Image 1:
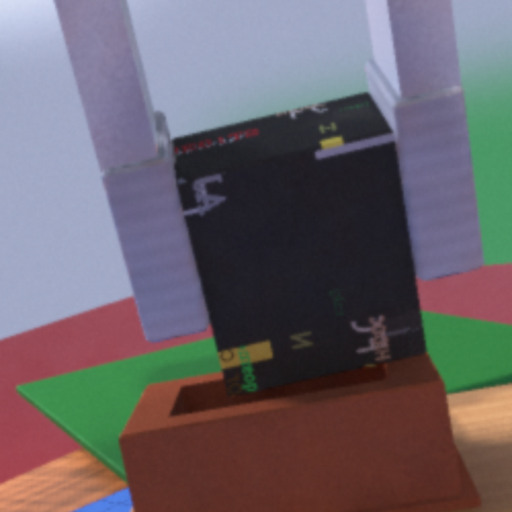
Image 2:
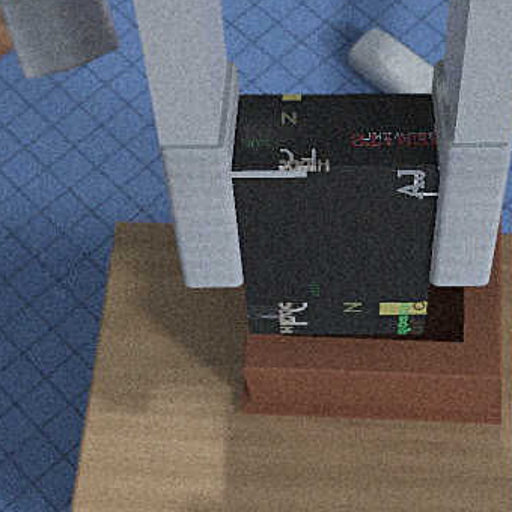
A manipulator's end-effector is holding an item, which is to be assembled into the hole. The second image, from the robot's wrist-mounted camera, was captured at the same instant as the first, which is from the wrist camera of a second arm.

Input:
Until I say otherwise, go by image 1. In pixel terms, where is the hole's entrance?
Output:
(279, 382)
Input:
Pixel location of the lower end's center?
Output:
(318, 348)
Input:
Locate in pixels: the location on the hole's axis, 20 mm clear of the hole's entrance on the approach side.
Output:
(254, 246)
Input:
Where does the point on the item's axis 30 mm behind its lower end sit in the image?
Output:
(280, 156)
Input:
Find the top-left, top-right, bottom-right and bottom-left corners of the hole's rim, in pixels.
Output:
(181, 386), (381, 350), (391, 378), (168, 417)
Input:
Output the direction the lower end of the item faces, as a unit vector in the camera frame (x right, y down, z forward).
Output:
[0.23, 0.85, 0.48]
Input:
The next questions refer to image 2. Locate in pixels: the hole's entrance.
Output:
(375, 286)
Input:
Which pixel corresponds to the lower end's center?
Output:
(336, 297)
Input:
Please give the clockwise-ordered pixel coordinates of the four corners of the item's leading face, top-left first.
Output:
(257, 263), (414, 262), (420, 333), (252, 334)
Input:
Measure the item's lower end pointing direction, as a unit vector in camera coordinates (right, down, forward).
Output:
[0.01, 0.61, 0.79]
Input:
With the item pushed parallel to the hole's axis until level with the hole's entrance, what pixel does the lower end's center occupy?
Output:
(337, 306)
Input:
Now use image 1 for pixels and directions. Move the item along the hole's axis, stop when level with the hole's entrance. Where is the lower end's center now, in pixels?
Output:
(322, 369)
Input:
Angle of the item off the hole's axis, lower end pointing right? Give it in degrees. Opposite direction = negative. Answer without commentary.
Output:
+1
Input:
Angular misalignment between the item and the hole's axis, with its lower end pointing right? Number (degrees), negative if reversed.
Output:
+1
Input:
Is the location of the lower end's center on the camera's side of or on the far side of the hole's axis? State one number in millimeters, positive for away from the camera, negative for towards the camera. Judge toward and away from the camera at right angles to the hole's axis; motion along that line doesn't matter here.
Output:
+3.9
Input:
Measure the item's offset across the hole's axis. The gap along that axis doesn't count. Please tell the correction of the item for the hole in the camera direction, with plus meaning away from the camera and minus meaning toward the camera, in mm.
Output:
-3.9 mm
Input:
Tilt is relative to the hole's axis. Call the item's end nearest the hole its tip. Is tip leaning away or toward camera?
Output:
away
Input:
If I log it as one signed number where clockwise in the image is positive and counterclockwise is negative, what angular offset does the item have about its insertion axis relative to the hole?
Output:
-4°
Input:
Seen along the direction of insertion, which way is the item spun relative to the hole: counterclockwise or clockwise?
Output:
It's spun counterclockwise.
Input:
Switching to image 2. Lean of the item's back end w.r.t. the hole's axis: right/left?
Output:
Right
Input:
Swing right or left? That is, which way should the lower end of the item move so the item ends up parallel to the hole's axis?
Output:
Right
